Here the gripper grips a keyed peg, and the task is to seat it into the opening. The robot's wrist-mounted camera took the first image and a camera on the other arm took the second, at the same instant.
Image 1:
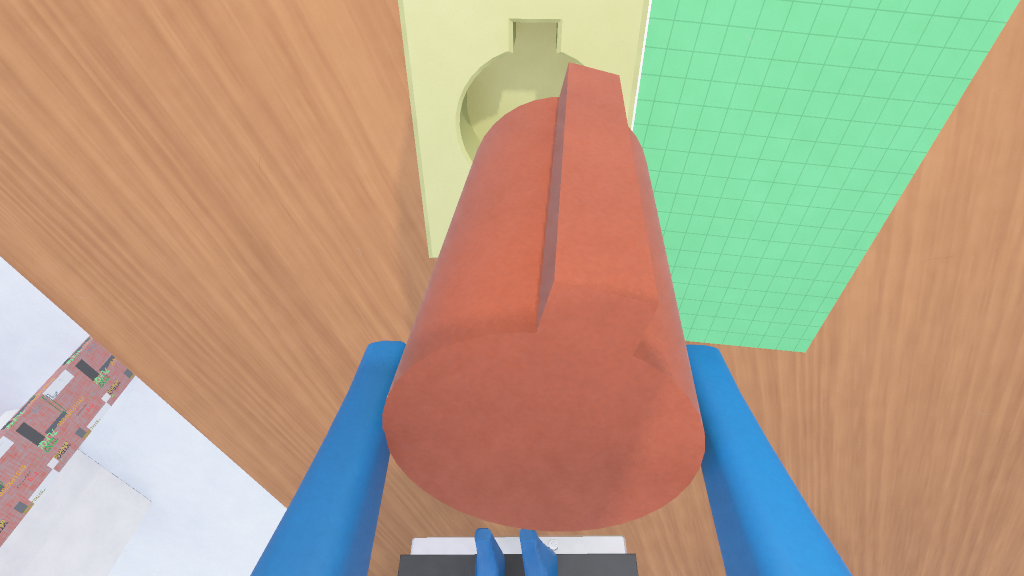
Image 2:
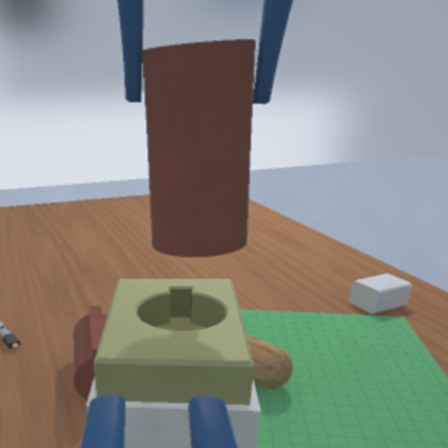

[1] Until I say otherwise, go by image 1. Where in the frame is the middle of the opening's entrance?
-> (532, 129)
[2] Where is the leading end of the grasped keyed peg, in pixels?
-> (558, 184)
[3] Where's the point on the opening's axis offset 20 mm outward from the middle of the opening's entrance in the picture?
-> (530, 162)
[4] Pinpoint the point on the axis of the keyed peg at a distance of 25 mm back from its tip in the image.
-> (553, 246)
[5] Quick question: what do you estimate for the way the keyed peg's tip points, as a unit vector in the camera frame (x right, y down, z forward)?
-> [0.10, -0.62, 0.78]
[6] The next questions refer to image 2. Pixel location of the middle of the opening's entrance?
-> (181, 309)
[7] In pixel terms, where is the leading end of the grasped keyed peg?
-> (198, 242)
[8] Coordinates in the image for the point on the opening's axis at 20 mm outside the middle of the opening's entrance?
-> (182, 266)
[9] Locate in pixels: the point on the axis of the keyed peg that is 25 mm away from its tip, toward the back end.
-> (198, 179)
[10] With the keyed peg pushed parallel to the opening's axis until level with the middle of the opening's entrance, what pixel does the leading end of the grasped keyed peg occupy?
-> (196, 309)
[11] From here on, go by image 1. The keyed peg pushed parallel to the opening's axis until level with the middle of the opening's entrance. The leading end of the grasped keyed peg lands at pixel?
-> (557, 129)
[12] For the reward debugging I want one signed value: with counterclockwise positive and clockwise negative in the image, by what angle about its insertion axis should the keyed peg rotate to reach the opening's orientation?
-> 12°
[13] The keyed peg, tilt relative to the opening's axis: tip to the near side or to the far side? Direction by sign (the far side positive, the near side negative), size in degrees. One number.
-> 1
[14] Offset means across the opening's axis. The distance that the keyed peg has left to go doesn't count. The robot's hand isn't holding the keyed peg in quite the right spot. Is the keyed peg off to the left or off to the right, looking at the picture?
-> It's off to the right.
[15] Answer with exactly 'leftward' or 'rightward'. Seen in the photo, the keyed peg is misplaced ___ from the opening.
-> rightward
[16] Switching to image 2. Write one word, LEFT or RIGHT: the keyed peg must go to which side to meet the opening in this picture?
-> LEFT
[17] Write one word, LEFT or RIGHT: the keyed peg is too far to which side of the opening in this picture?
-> RIGHT
